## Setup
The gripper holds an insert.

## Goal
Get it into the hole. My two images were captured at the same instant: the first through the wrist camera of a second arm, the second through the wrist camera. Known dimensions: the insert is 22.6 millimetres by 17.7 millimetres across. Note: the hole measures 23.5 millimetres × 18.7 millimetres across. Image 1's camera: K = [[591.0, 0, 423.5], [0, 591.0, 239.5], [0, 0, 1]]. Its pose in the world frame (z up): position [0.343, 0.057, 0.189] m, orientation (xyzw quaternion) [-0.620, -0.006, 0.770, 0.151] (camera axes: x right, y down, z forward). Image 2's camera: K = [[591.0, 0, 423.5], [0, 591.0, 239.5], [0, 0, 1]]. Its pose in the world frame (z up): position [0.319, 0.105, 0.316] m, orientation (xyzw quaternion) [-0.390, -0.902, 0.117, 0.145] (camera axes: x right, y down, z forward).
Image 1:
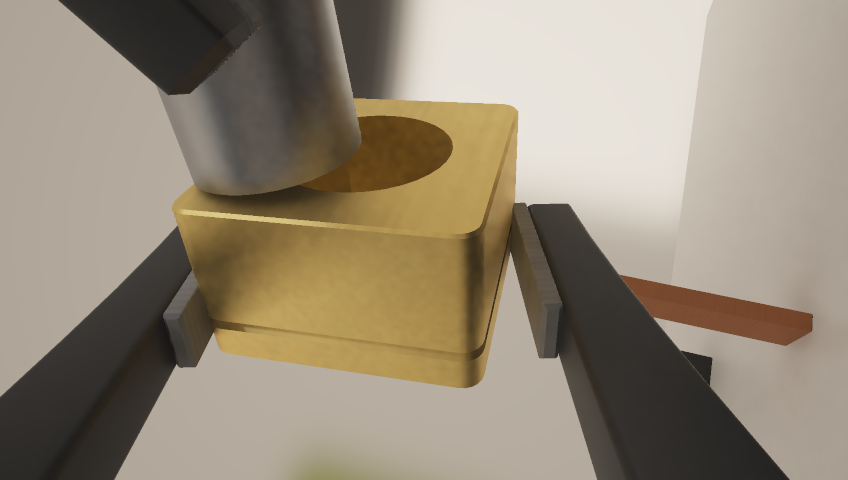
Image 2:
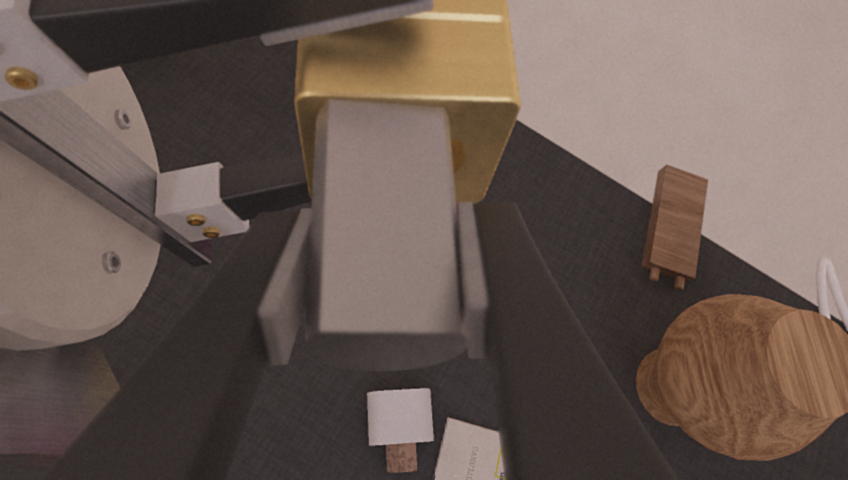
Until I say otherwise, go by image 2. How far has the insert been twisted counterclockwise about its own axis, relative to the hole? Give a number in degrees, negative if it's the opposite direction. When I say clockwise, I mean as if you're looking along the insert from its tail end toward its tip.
-3
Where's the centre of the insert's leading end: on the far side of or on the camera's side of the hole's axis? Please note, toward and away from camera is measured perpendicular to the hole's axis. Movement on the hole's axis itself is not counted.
Camera's side
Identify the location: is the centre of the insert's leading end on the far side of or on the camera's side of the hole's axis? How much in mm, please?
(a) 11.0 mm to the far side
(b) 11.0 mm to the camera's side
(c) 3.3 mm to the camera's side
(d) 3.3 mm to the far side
b
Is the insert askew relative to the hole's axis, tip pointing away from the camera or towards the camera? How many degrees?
5° away
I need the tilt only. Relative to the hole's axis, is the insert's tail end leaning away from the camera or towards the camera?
Towards
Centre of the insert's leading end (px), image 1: (277, 153)
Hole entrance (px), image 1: (365, 149)
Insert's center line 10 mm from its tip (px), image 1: (255, 78)
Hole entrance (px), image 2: (403, 158)
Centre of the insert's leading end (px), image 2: (383, 128)
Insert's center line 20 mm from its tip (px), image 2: (384, 230)
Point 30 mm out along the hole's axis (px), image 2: (408, 311)
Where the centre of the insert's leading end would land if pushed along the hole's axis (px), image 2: (383, 125)
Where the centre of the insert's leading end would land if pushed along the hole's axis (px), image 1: (278, 158)
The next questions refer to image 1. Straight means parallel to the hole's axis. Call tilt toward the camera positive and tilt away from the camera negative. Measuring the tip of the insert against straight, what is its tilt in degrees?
+2°
